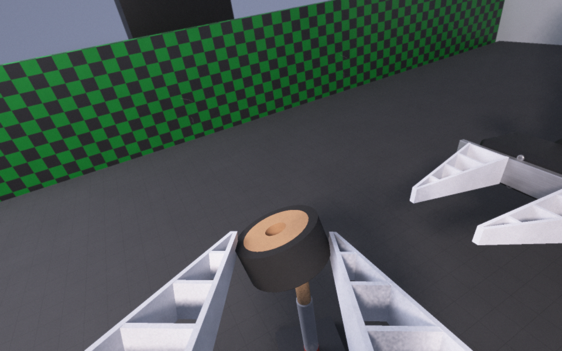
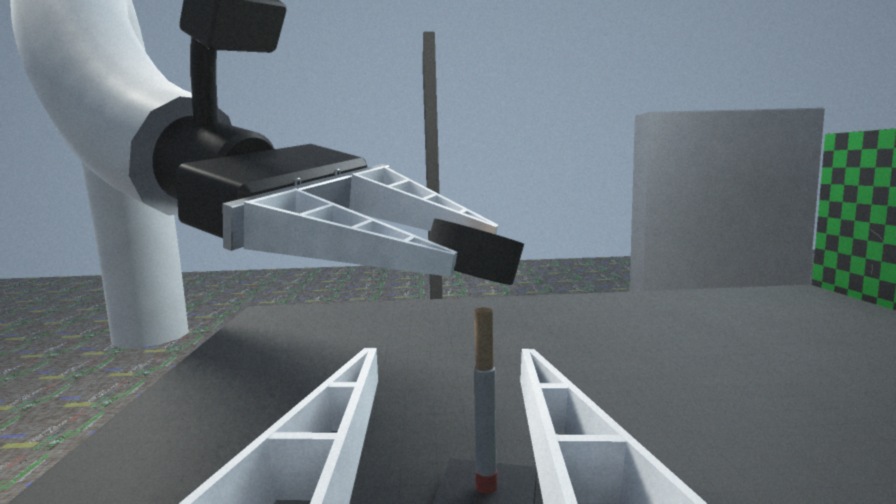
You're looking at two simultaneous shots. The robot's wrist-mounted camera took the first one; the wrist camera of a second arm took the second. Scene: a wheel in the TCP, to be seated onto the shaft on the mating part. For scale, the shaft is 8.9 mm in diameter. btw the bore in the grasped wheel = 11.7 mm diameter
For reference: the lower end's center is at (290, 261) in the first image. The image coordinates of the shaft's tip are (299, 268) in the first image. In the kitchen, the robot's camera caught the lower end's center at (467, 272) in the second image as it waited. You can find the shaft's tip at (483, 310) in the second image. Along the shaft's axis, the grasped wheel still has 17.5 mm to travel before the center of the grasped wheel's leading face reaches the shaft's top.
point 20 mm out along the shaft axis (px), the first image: (295, 244)
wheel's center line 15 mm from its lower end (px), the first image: (279, 238)
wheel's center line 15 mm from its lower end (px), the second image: (475, 243)
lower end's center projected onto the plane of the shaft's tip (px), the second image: (468, 306)
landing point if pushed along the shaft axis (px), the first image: (294, 282)
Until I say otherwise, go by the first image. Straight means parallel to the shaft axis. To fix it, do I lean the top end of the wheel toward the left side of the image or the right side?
Right side
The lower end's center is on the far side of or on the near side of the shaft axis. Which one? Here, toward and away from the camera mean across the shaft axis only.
near side
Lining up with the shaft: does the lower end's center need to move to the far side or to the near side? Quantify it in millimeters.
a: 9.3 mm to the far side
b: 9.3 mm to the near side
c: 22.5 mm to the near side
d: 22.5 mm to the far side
a
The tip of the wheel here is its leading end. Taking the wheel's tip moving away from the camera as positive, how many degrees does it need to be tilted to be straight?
14°
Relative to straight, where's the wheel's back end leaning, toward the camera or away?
It's leaning away from the camera.
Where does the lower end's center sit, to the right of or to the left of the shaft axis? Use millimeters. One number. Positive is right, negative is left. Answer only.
-4.4
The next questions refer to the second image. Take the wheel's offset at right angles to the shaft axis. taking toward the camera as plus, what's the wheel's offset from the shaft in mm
-7.1 mm
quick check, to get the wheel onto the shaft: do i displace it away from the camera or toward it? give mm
toward the camera, 7.1 mm
